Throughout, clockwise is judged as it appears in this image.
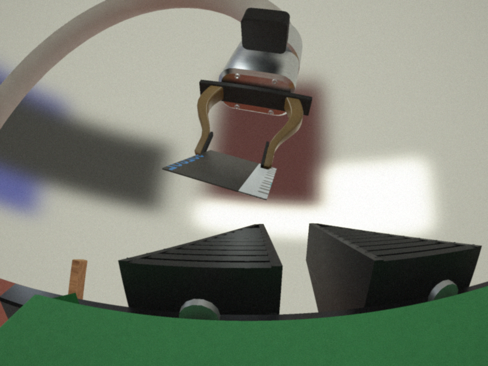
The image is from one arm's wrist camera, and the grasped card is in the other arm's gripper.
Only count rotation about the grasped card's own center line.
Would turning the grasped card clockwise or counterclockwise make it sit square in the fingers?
Counterclockwise
